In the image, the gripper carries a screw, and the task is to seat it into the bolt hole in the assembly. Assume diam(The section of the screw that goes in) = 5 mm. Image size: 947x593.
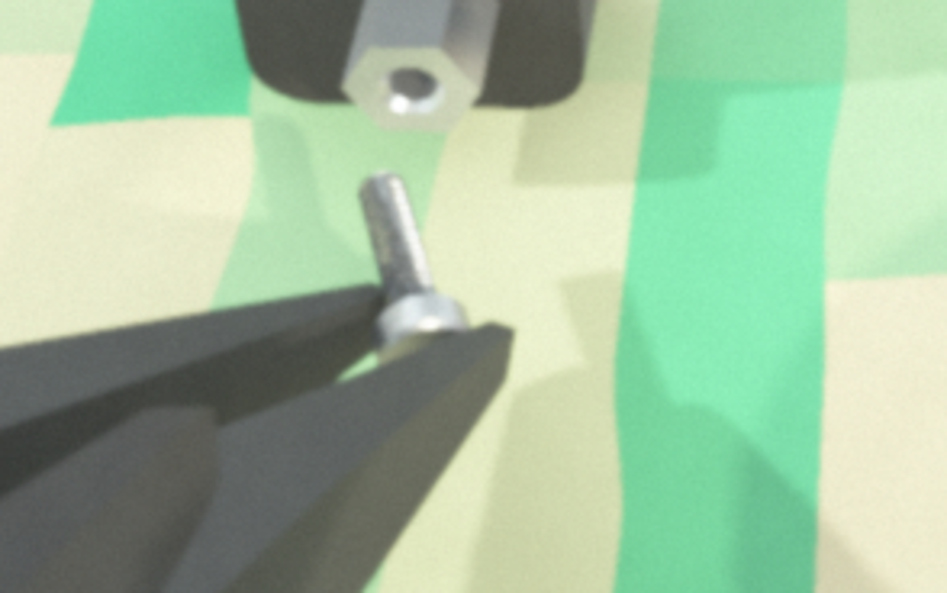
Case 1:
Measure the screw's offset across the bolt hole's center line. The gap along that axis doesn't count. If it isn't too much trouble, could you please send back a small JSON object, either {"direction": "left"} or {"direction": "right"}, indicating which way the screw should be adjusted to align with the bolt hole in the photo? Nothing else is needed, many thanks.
{"direction": "right"}
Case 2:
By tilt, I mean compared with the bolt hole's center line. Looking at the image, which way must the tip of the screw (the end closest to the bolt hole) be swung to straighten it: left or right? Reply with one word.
right
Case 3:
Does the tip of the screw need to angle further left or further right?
Further right
